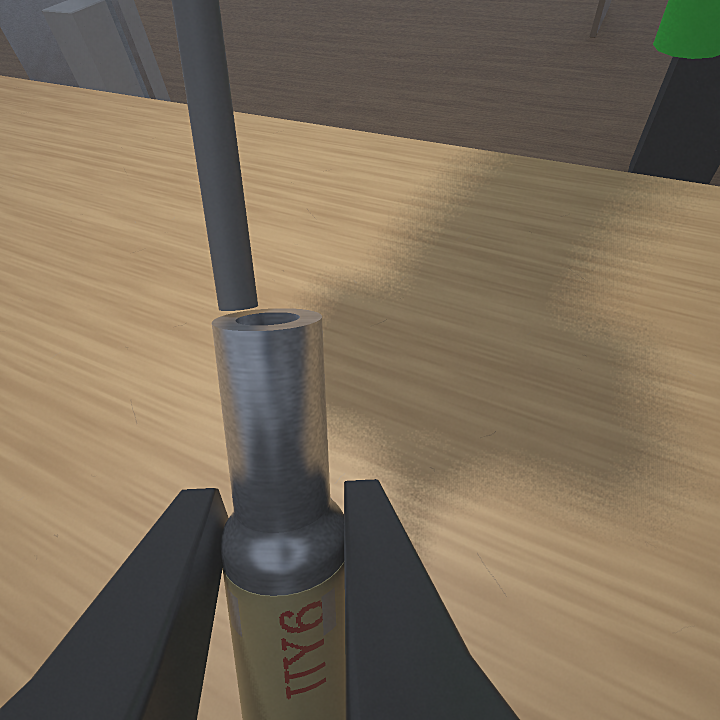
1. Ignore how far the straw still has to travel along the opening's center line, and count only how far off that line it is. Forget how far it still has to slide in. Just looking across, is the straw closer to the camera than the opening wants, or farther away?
farther away
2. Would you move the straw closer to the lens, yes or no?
Yes
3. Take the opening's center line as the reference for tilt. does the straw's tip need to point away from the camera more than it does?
yes
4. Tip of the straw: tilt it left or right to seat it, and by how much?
Left by 2°
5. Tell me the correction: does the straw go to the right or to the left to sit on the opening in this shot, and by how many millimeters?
To the right, 4.1 millimeters
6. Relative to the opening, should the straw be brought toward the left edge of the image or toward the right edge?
It should be brought toward the right edge.
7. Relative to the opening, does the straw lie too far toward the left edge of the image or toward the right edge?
It lies too far toward the left edge.
